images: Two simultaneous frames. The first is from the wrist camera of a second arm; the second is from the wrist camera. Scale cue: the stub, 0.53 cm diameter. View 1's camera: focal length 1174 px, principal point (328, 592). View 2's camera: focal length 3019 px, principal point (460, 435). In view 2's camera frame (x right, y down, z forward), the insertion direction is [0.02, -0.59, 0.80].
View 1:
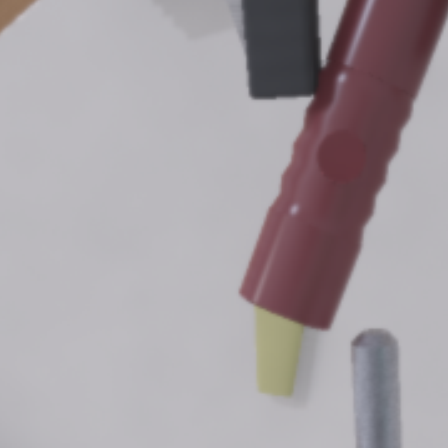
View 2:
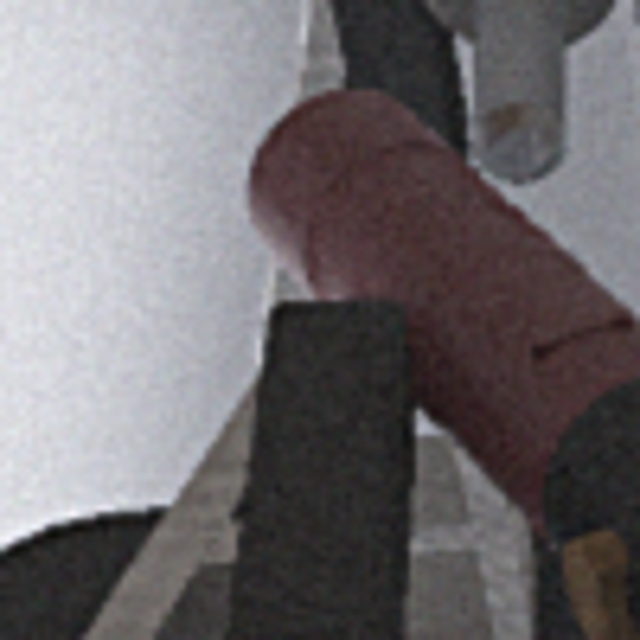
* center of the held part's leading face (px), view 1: (284, 313)
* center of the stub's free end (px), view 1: (374, 331)
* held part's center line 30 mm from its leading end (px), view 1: (388, 34)
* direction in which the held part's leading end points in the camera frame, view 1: [-0.37, 0.88, 0.29]
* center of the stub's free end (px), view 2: (519, 154)
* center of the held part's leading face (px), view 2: (338, 181)
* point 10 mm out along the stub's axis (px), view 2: (517, 252)
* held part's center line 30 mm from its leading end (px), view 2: (560, 394)
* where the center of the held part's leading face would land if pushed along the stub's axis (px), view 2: (341, 159)
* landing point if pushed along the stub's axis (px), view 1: (285, 334)
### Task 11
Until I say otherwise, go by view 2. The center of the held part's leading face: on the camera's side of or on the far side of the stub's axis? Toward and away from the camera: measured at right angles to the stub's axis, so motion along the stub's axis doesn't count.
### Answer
far side
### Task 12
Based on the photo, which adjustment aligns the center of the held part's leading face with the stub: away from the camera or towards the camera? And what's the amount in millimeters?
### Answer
towards, 1 mm
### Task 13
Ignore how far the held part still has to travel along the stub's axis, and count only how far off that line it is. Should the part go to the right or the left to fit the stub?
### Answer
It should go to the right.
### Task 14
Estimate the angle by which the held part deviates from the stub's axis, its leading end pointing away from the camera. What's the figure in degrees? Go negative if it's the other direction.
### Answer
12
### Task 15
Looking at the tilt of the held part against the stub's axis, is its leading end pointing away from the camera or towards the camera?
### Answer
away
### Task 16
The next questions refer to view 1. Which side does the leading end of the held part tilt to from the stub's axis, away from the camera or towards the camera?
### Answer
towards
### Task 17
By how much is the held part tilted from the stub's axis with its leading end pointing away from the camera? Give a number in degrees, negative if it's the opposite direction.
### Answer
-6
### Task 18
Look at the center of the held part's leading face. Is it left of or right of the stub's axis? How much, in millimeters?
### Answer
left, 10 mm
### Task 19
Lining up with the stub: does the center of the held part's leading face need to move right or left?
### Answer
right
